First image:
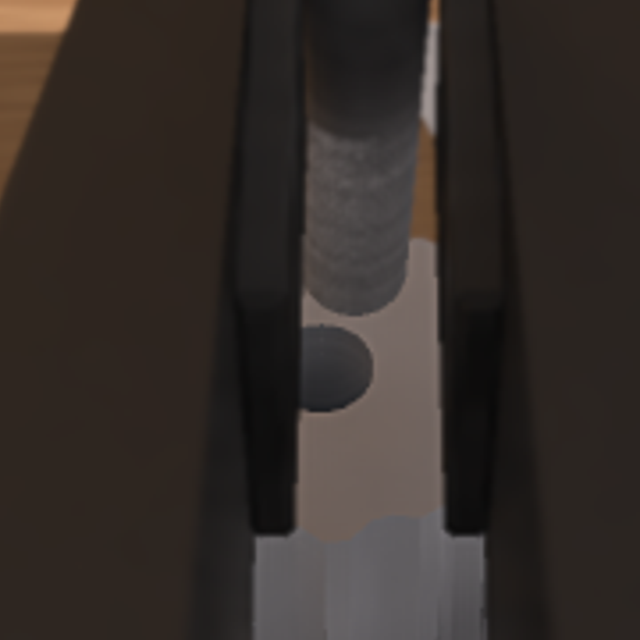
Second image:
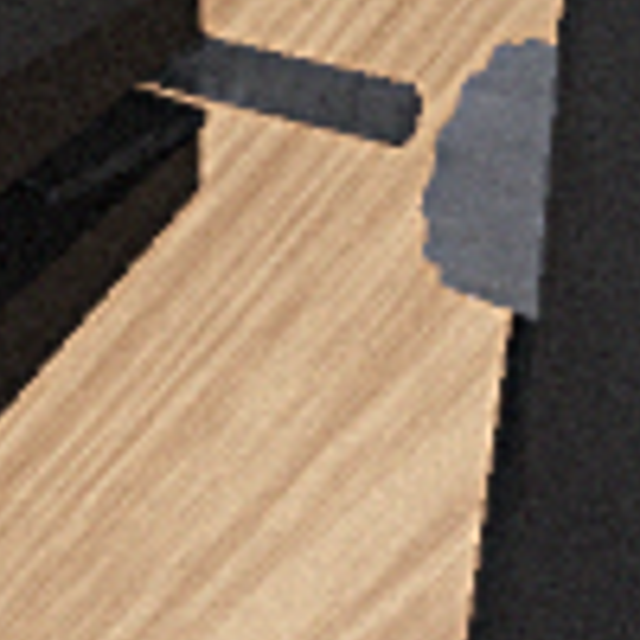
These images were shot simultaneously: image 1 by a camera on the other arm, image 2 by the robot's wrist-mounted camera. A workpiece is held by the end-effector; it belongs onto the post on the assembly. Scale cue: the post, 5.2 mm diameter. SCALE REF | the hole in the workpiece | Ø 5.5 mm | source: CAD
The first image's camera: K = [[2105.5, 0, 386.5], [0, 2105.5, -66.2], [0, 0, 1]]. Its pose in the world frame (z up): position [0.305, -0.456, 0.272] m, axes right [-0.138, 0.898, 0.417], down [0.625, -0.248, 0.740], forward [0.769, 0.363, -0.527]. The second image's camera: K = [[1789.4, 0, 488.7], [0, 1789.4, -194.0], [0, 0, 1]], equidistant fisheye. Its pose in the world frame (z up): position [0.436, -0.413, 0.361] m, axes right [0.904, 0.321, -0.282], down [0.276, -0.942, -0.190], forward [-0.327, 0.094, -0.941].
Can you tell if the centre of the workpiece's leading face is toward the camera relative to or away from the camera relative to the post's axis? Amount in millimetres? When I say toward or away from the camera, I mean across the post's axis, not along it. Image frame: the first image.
Toward, 1.7 mm

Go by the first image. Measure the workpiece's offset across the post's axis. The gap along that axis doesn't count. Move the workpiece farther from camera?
Yes

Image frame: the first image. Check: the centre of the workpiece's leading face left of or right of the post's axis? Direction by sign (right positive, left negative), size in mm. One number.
-1.4

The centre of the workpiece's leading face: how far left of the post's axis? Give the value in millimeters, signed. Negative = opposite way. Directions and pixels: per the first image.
1.4

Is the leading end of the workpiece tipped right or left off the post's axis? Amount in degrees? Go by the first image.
Left, 2°

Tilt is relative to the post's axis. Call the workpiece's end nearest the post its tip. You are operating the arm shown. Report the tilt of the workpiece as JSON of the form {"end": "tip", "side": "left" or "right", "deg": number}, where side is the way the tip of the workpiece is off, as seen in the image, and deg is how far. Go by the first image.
{"end": "tip", "side": "left", "deg": 2}

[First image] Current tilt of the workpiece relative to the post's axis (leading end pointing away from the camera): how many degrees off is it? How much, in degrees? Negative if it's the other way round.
12
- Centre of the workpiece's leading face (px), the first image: (320, 367)
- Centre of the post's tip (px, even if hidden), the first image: (353, 272)
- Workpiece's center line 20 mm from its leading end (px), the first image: (325, 578)
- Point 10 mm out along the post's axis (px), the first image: (348, 358)
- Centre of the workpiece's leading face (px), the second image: (494, 164)
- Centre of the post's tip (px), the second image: (412, 117)
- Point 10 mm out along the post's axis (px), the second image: (535, 145)
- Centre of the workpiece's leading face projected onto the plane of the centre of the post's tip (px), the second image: (403, 143)
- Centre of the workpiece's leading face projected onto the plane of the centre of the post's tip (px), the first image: (322, 303)

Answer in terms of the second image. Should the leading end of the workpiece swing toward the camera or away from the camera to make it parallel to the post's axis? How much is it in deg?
Toward, 12°

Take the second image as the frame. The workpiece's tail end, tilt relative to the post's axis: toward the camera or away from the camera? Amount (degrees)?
Toward, 12°

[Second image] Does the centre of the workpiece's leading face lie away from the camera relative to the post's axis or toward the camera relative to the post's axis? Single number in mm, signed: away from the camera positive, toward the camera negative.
-0.8
